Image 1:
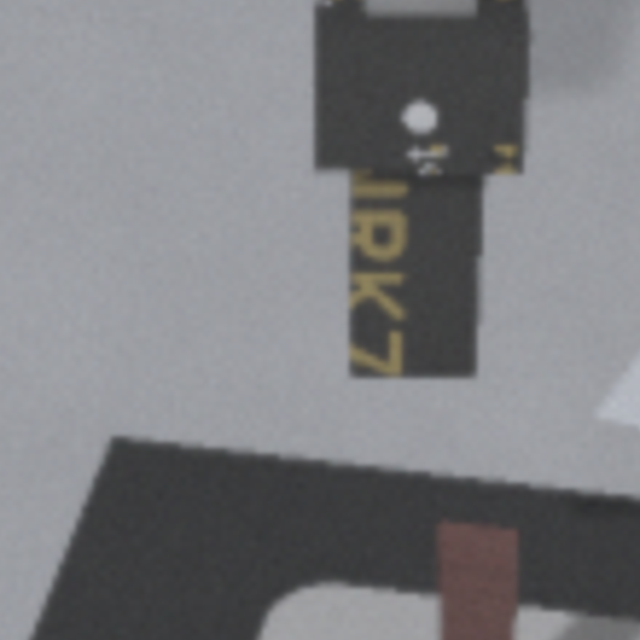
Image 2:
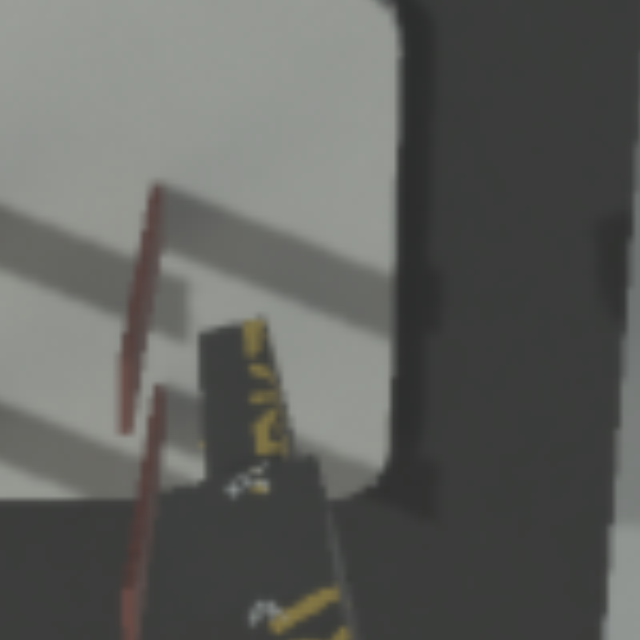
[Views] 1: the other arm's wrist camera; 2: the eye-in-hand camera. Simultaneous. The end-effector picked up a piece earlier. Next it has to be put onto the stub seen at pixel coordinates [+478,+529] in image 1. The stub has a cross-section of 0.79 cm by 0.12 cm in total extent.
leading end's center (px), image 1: (411, 362)
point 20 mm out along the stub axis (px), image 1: (480, 373)
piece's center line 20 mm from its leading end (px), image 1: (416, 187)
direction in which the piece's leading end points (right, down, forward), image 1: [-0.04, 0.78, 0.63]
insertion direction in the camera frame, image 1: [-0.01, 0.71, 0.70]
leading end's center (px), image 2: (245, 383)
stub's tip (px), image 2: (125, 398)
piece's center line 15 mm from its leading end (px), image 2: (256, 493)
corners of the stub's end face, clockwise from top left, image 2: (117, 362), (130, 362), (132, 434), (119, 434)
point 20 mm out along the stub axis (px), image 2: (100, 538)
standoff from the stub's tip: 10.9 mm
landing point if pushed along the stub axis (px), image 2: (250, 315)
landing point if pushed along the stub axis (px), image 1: (412, 445)
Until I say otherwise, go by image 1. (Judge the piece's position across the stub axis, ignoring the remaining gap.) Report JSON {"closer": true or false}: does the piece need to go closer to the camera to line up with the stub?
{"closer": true}
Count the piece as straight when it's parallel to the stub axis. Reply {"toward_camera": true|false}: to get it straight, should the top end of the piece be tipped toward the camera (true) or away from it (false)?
{"toward_camera": true}
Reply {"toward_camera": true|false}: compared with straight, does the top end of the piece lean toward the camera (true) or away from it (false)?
{"toward_camera": false}
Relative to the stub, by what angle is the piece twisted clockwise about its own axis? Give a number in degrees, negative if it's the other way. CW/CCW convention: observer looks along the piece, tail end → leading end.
-12
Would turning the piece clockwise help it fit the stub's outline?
Yes.
